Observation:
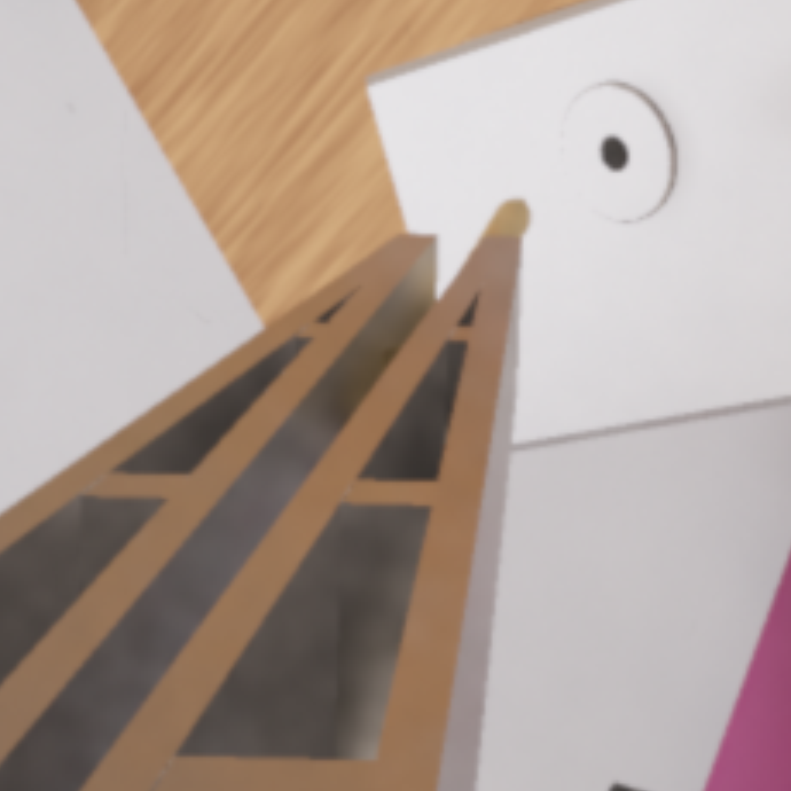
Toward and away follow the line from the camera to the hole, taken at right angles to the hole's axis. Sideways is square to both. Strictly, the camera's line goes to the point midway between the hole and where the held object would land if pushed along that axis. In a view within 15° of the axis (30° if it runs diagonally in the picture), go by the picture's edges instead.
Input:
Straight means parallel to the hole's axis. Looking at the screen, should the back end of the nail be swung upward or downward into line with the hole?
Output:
upward
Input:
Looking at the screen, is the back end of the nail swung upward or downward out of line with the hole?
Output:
downward
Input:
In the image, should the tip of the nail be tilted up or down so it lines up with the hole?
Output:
down
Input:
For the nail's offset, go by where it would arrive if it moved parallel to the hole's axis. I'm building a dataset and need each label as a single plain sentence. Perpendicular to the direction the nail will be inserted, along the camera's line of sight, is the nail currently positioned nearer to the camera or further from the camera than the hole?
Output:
It is positioned nearer to the camera.
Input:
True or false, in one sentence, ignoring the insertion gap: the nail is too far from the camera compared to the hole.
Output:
False, it is not too far from the camera.
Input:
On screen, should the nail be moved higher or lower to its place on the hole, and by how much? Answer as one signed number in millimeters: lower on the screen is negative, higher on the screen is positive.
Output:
+1 mm
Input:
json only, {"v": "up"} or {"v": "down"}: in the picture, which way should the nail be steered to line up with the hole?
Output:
{"v": "up"}
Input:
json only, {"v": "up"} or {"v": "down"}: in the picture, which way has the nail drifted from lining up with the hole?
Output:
{"v": "down"}
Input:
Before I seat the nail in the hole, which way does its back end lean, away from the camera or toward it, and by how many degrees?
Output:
Toward the camera, by 29 degrees.
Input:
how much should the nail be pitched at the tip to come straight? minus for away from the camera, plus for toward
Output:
+29°
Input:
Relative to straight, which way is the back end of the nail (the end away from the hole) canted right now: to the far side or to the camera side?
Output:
Camera side
